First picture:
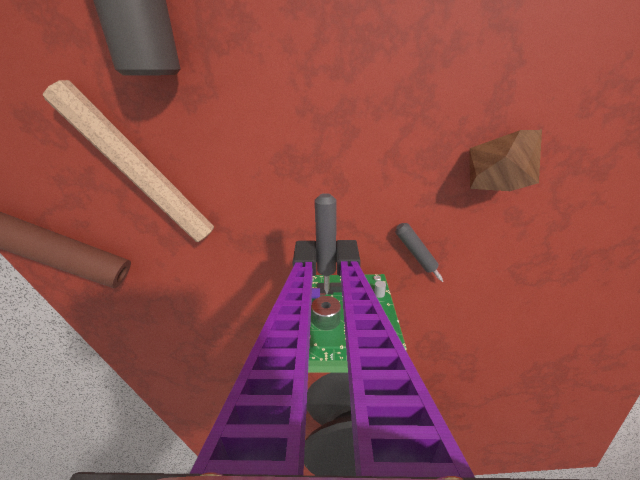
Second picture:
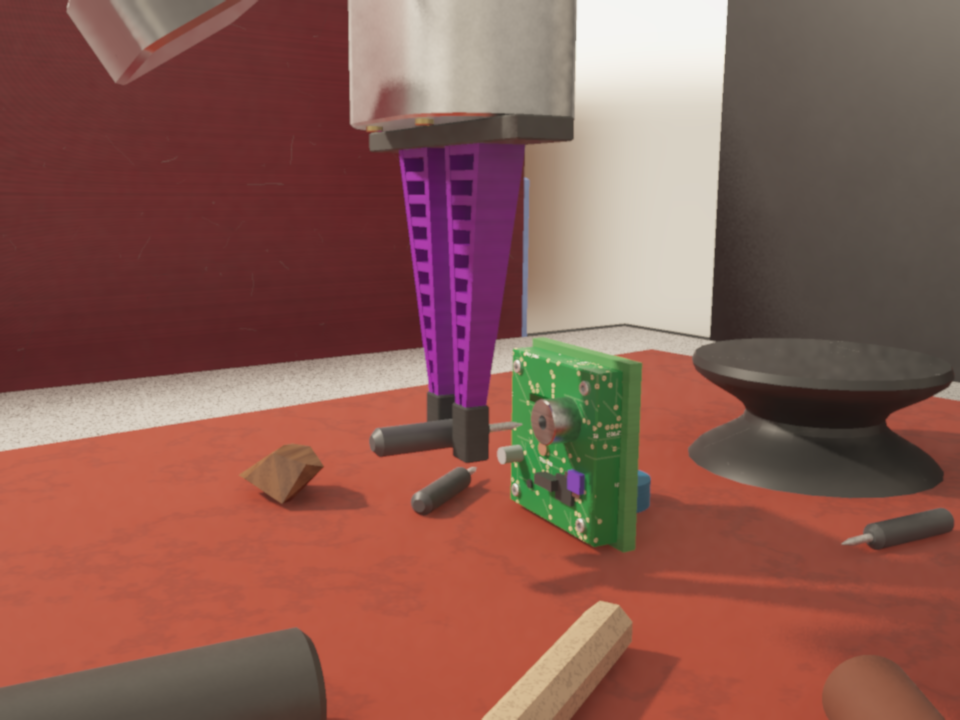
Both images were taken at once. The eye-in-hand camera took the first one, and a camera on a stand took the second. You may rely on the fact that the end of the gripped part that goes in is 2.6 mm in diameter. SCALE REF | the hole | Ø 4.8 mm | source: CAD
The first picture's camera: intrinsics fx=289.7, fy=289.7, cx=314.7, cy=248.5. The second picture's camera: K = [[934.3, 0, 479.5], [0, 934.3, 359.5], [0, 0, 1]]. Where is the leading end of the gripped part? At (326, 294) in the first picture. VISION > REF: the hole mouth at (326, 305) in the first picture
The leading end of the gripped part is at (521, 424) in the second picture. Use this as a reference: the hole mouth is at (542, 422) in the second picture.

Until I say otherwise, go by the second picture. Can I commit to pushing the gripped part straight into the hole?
Yes. It's lined up and straight, so push it straight in.
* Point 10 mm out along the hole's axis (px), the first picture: (325, 289)
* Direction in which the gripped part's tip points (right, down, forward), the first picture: [0.03, 0.85, 0.53]
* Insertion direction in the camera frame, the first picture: [0.03, 0.85, 0.53]
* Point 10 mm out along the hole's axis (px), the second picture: (515, 426)
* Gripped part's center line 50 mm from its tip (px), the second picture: (372, 443)
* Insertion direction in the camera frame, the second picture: [0.88, -0.08, 0.47]
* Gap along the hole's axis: 0.0072 m
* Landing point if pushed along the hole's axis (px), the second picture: (541, 421)
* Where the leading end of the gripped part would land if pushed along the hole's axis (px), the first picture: (327, 305)
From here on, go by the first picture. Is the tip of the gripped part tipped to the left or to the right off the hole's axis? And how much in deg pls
0.0°
